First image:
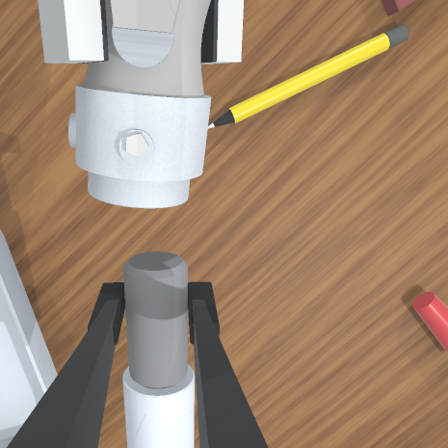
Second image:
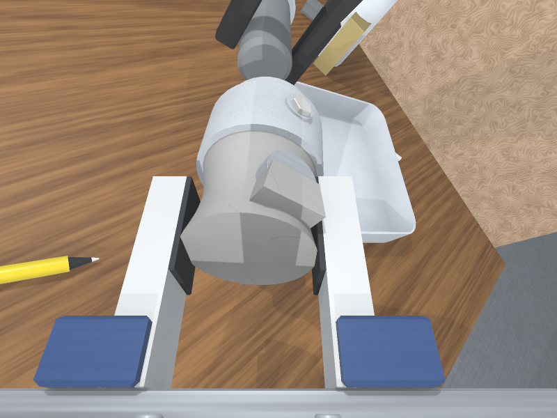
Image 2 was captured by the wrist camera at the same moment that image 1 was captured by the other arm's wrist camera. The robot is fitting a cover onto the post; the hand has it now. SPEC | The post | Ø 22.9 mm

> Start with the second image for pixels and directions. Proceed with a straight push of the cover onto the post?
No. Swing the cover's tail end 4.0° right and 4.6° away from the camera, pivoting on its leading end. Move the cover 2.1 mm left and 7.1 mm towards the camera. Then push it straight on.
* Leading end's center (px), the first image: (138, 193)
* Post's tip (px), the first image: (155, 260)
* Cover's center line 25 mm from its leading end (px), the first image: (142, 116)
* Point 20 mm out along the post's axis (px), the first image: (153, 204)
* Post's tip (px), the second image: (264, 66)
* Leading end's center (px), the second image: (268, 117)
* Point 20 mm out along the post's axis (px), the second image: (263, 97)
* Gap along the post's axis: 22.5 mm
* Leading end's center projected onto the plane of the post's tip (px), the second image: (269, 82)
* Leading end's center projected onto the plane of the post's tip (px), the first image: (141, 255)

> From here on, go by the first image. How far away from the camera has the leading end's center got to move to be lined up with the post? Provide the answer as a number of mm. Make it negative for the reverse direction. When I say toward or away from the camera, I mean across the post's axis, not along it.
-5.5

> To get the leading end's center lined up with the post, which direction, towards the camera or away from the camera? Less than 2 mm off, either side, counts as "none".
Towards
